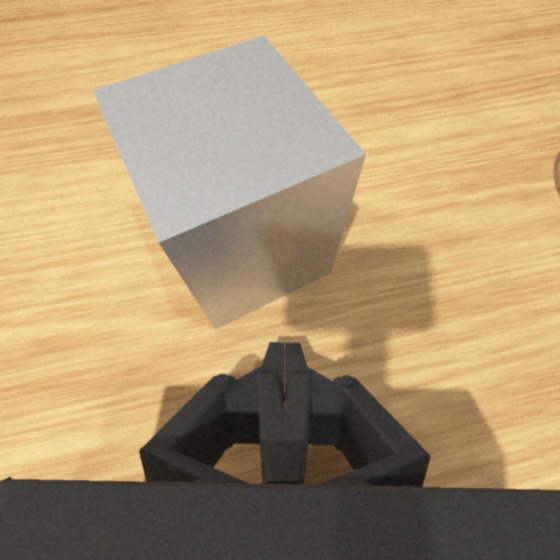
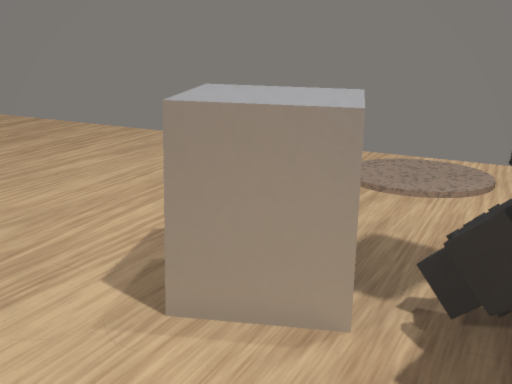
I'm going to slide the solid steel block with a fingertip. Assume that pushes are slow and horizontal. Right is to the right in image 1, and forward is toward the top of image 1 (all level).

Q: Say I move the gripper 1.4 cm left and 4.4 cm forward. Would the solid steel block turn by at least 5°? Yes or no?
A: No
